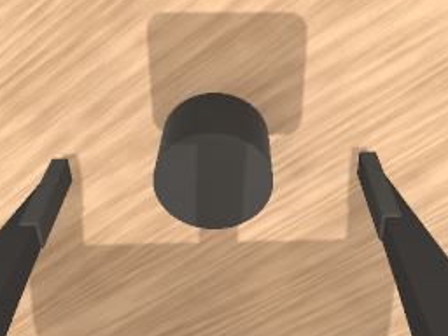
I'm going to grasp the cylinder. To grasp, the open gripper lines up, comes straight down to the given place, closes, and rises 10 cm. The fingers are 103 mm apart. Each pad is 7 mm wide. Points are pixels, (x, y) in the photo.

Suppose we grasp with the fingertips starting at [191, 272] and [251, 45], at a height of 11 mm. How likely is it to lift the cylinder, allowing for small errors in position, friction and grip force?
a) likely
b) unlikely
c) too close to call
a
